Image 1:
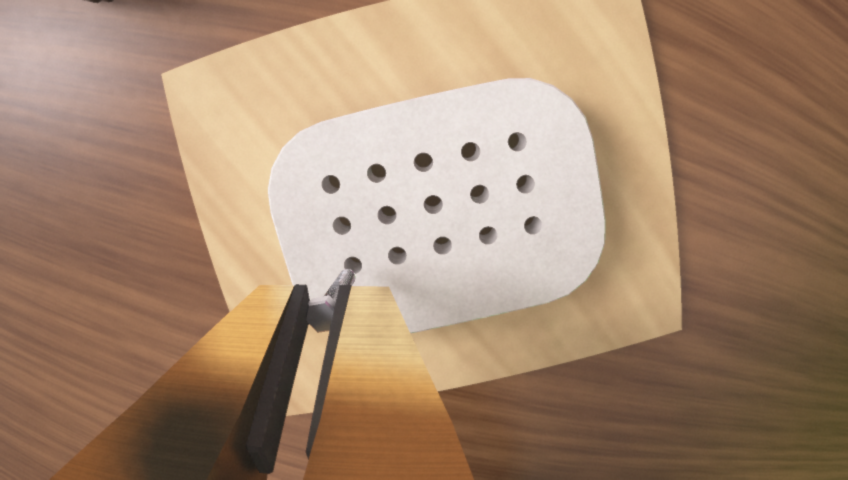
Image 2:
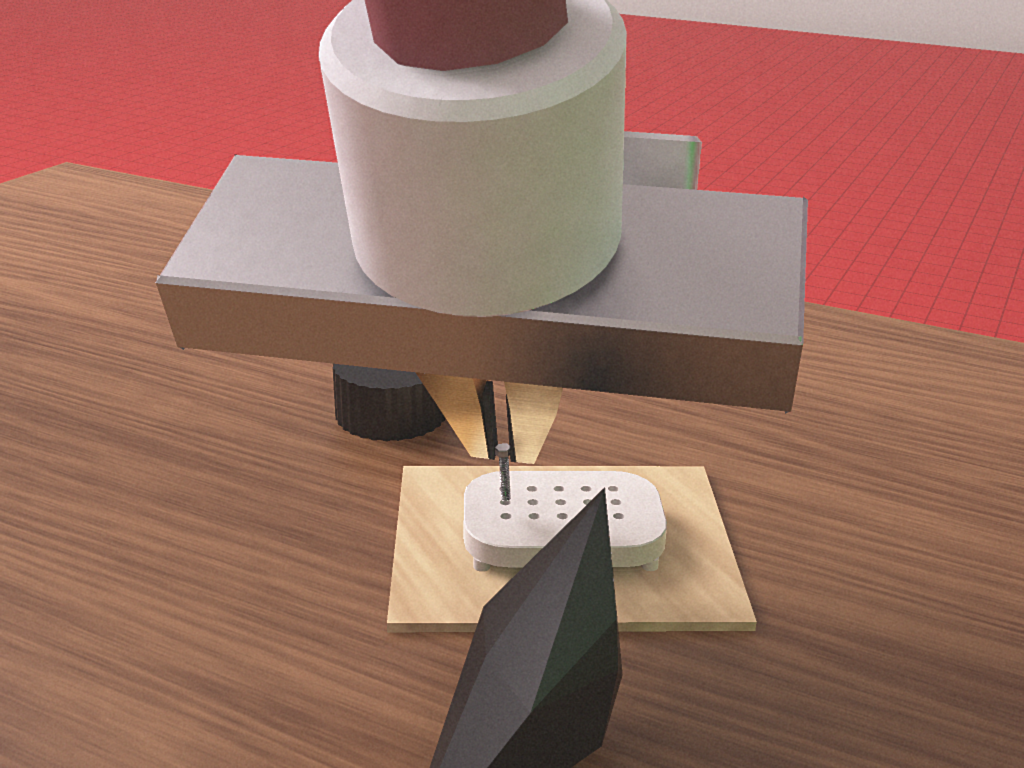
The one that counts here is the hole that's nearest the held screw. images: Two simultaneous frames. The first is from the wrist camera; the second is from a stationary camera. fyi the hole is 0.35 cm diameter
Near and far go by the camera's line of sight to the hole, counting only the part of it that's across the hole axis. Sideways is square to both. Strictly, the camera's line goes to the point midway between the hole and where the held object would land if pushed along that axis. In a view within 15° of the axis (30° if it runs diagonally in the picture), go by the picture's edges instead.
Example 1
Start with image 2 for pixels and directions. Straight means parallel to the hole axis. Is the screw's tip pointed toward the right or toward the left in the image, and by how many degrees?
Toward the right, 4°

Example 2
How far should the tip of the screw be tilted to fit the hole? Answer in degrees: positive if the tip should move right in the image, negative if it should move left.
-4°
